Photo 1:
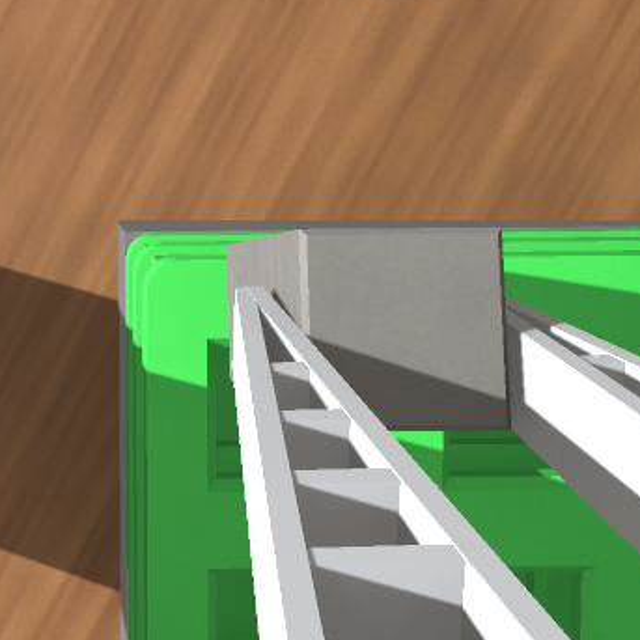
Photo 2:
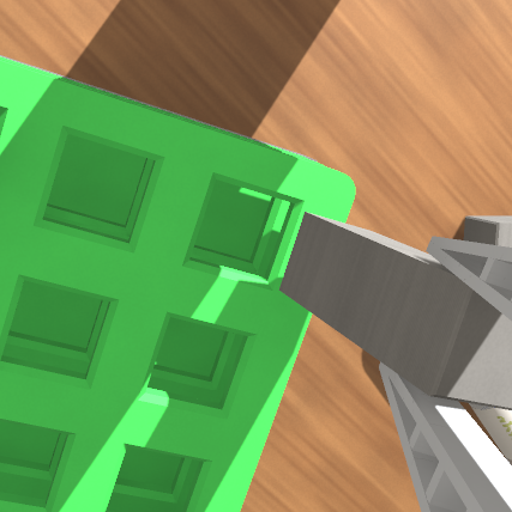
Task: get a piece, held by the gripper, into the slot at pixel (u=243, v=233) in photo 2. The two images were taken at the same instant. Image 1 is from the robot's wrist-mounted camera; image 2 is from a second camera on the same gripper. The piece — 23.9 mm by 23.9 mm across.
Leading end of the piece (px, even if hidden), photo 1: (295, 311)
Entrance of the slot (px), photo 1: (286, 415)
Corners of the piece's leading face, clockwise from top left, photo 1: (230, 249), (356, 248), (360, 374), (233, 374)
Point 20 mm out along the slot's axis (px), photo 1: (312, 448)
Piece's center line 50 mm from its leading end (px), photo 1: (363, 322)
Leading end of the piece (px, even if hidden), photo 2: (324, 259)
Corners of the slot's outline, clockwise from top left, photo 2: (217, 180), (296, 204), (269, 283), (190, 261)
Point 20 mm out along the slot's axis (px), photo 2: (259, 250)
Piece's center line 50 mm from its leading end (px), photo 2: (432, 316)
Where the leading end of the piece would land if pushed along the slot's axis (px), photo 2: (311, 248)
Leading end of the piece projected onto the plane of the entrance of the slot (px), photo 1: (279, 299)
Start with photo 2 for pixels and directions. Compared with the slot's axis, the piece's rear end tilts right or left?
Right
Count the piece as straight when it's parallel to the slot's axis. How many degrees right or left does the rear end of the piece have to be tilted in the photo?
10° left.
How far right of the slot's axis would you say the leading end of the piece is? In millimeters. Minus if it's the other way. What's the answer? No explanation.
+22
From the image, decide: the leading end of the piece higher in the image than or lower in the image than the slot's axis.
Lower
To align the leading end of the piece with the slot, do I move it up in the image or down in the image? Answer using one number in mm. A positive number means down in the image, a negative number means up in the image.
-6
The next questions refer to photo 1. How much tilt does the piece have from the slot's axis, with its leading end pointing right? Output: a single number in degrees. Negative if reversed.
+3
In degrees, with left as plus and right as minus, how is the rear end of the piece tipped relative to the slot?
+3°
